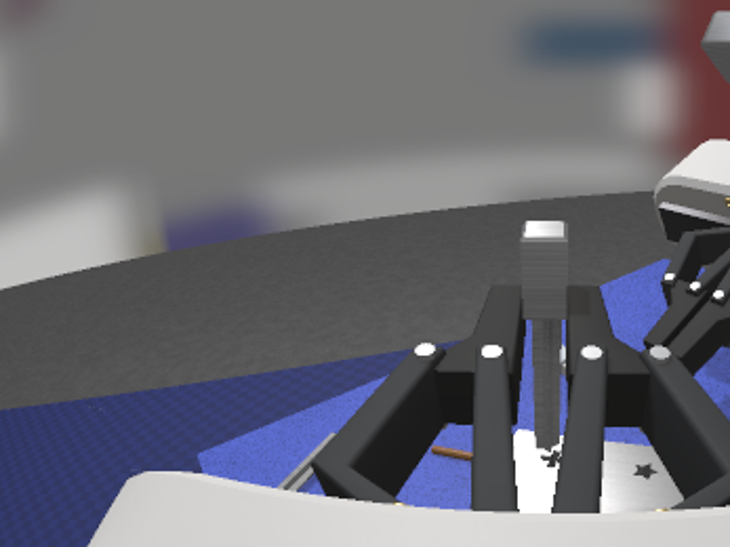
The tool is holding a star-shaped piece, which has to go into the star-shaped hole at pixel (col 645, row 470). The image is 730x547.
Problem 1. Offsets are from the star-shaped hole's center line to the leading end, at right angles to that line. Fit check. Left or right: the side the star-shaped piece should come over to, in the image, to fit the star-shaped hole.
Right
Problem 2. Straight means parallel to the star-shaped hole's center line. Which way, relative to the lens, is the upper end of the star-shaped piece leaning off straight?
Toward the lens
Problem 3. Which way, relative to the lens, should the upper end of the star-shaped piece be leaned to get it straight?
Away from the lens
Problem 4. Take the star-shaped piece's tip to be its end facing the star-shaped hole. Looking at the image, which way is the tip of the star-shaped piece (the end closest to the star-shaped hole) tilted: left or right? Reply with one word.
left
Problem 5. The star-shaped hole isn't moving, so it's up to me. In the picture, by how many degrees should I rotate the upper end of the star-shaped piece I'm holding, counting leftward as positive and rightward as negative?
2°
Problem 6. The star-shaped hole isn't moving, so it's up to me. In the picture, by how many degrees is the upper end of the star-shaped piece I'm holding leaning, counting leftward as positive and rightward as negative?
-2°
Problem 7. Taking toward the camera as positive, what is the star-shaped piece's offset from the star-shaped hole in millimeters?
8 mm
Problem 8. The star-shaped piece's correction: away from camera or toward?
Away from the camera.
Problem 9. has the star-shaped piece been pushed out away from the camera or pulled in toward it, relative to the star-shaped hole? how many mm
pulled in toward the camera, 8 mm
